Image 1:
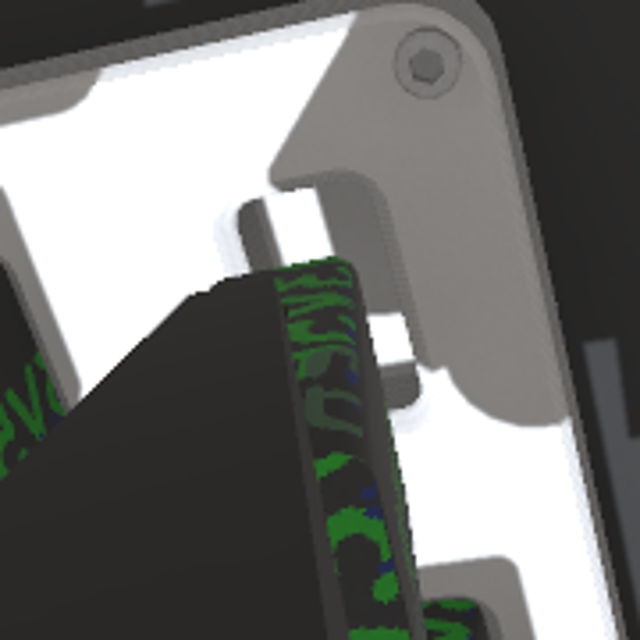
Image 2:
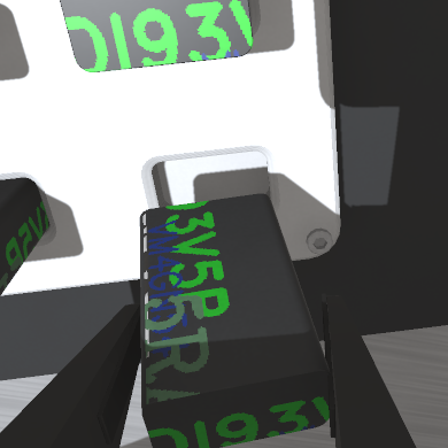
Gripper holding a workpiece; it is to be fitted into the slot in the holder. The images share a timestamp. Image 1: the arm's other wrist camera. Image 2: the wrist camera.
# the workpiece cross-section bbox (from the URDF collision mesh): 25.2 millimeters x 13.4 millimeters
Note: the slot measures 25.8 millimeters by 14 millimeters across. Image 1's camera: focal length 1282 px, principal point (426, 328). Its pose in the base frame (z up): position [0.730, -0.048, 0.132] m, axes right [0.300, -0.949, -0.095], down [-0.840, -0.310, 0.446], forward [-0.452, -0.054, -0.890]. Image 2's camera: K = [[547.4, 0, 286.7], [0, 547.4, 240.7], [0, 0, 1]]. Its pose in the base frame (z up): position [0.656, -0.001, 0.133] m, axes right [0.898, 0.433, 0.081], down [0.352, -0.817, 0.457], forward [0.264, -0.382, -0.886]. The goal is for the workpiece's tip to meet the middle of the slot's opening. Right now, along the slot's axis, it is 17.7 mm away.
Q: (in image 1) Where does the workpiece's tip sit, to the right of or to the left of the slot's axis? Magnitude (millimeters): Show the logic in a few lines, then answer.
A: Tip at (308, 401), slot at (327, 316)
Gap along the axis ≈ 17.7 mm
Pushed straight in, it lands at (339, 314)
Its miss has a component of 11.0 px to the right
Scale that way ≈ 9.97 px/mm
Offset = 11.0 / 9.97 = 1.1 mm
Final answer: Right, 1.1 mm
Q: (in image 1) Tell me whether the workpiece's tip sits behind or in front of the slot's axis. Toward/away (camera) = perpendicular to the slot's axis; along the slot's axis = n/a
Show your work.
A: Image 1: tip at (308, 401), slot at (327, 316)
Image 2: tip at (209, 228), slot at (212, 189)
Let g be the gap along the axis, d the offset away from image 1's camera, and s the offset to the right in image 1
s ≈ 1.1 mm
In image 1 it looks 7.7 mm out along the axis: 0.47 g + 0.88 d - 0.01 s = 7.7
In image 2 it looks 7.8 mm out along the axis: 0.37 g - 0.3 d + 0.88 s = 7.8
Solving: g = 17.8 mm, d = -0.8 mm
Final answer: In front
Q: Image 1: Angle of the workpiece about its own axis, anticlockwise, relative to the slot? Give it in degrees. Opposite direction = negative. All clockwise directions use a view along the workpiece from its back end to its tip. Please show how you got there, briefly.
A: Across its tip, its midline runs from (234, 417) to (383, 386)
Matched to the slot, that would run from (235, 420) to (382, 383)
So it's rolled about 2° clockwise
Final answer: -2
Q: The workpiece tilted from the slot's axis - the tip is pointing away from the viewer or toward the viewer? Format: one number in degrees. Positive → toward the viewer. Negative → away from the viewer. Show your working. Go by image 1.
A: If it were straight, the workpiece would be seen about 32° from end-on
It's seen about 21° from end-on
Its back end leans 32 - 21 = 11° toward the viewer, so its tip points away from the viewer
Final answer: -11
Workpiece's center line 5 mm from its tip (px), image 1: (308, 422)
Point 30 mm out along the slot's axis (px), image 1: (266, 480)
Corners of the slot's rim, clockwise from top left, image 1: (224, 211), (362, 184), (424, 414), (296, 434)
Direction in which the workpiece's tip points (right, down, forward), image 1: [-0.07, -0.30, 0.95]
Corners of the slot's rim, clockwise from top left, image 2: (148, 166), (265, 152), (272, 210), (160, 223)
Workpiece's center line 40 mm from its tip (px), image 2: (238, 396)
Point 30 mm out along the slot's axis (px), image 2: (205, 252)
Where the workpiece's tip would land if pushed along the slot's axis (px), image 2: (212, 194)
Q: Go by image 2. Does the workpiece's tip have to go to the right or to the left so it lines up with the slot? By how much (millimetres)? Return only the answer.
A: Left, 0.3 mm
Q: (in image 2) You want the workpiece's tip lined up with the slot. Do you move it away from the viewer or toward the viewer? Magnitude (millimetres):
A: Toward, 1.3 mm
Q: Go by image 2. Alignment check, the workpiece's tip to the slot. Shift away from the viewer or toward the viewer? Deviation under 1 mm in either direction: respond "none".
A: Toward
